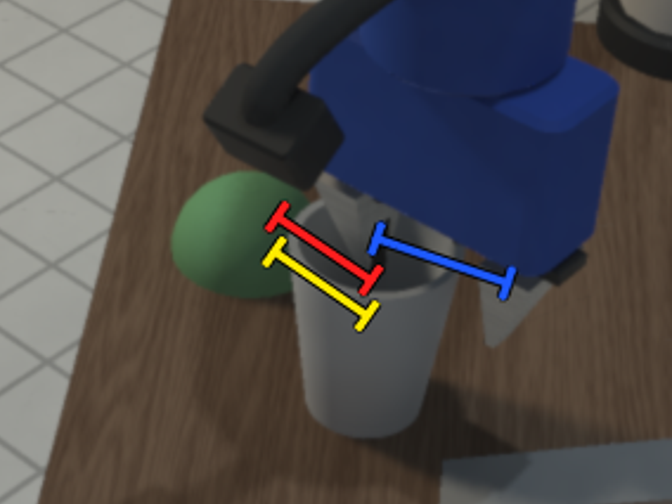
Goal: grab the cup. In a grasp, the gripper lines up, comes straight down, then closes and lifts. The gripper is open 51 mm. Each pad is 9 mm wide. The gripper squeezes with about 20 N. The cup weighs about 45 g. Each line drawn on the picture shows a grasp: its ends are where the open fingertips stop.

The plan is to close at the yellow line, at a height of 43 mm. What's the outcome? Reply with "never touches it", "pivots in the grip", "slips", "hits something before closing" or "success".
success
